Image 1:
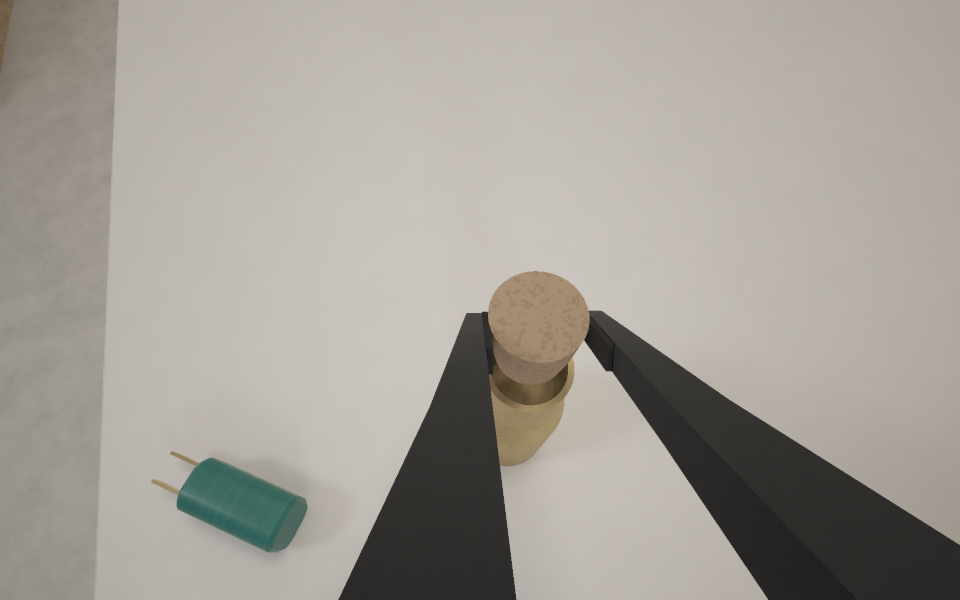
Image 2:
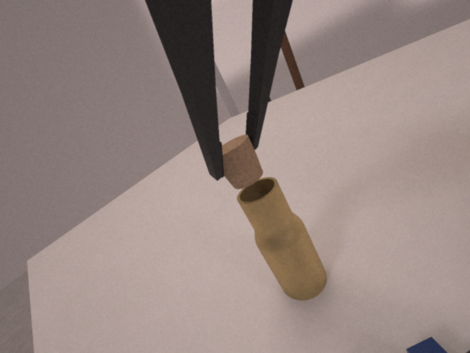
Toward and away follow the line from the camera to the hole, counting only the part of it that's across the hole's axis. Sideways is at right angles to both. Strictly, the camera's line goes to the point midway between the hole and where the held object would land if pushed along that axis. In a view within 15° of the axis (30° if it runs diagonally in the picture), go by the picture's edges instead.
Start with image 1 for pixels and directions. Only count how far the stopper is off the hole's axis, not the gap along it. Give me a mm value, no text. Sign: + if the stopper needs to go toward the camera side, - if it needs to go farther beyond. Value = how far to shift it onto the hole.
1.5

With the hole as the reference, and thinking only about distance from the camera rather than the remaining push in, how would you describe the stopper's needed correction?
Closer to the camera

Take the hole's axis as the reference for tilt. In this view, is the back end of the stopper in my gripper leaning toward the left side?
Yes

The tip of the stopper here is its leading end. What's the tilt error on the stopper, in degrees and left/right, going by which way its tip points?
2° right

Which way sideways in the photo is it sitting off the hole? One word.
left
